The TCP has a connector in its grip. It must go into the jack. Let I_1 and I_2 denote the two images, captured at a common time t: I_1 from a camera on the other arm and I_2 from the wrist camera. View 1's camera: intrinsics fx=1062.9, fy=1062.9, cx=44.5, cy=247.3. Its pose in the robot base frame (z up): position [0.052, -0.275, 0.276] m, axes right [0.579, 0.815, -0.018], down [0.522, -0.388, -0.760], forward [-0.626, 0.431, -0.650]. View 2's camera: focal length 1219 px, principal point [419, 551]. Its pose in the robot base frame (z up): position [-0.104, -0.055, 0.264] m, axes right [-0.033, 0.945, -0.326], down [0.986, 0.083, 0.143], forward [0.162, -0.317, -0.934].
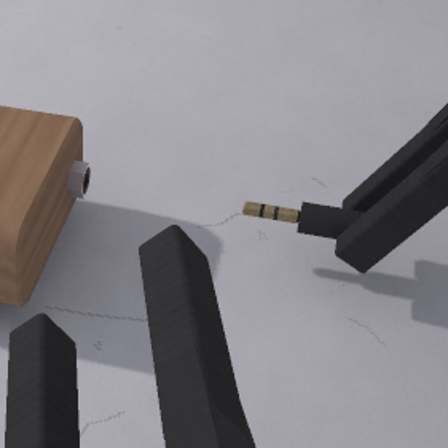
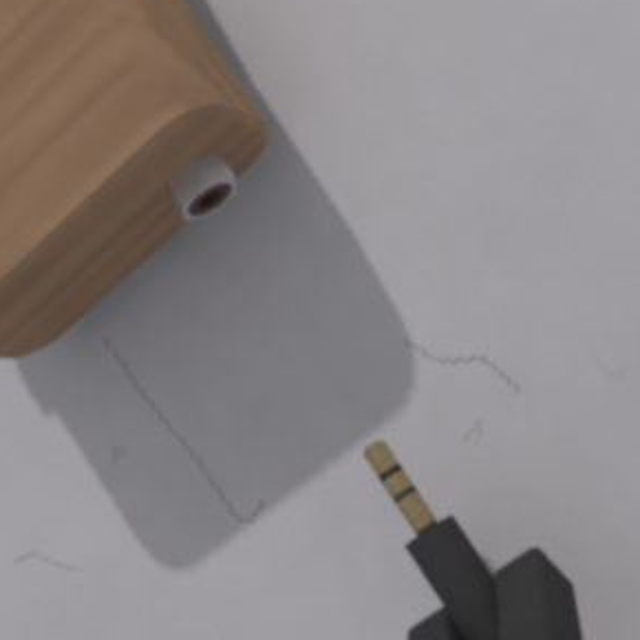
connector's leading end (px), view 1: [243, 207]
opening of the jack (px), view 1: [86, 180]
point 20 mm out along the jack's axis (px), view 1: [161, 193]
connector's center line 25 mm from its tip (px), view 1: [344, 224]
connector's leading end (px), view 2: [372, 445]
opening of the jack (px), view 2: [210, 199]
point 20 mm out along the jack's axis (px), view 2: [288, 318]
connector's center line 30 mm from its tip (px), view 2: [493, 629]
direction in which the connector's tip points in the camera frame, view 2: [-0.55, -0.83, 0.07]
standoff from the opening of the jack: 41 mm
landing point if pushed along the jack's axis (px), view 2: [209, 199]
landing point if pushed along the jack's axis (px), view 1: [86, 181]
